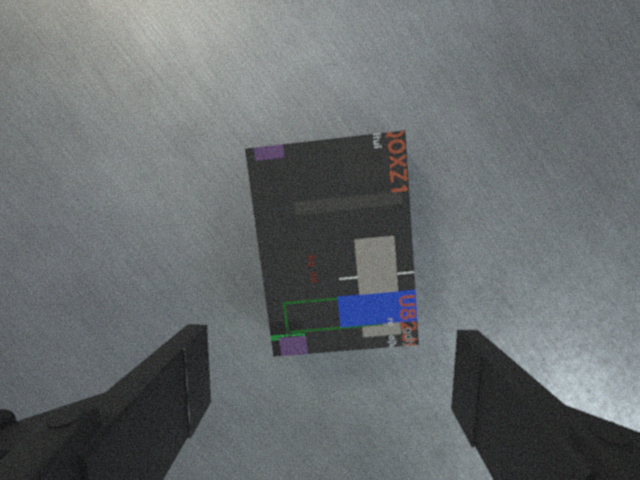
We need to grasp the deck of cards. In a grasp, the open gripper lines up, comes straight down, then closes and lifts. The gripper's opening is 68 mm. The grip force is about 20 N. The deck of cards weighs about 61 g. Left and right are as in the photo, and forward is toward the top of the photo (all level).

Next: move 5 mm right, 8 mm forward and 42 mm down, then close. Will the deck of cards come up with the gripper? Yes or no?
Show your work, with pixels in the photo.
Open fingertips: (257, 291) and (428, 294)
Their height above the table: 11 mm
Way in: clear.
The fingers overlap it by 5 mm from their tips.
Width at the pads: 60 mm
Once gripped, the pads press on it about 5° from head-on.
Weight: about 61 g
Center of mass: (335, 246), 19 mm horizontally from the middle of where it's gripped
The pads can hold that.
Answer: Yes

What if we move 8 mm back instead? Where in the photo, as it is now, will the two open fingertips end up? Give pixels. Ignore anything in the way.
(211, 389) and (451, 395)

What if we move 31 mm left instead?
(103, 362) and (342, 367)

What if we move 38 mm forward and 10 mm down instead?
(215, 225) and (449, 227)

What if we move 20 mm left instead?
(140, 362) and (381, 368)

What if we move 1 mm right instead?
(212, 364) and (457, 370)
